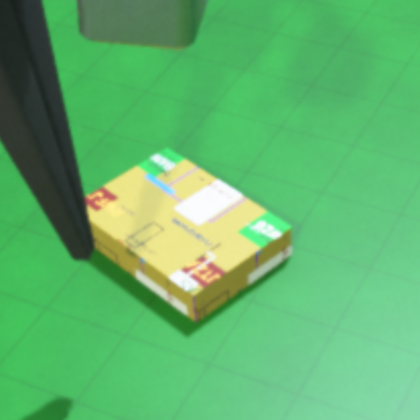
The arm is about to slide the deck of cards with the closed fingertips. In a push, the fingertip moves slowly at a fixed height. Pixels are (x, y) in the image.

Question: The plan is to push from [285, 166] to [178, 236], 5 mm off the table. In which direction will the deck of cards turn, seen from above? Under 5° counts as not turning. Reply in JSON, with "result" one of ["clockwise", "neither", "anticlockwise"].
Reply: {"result": "neither"}
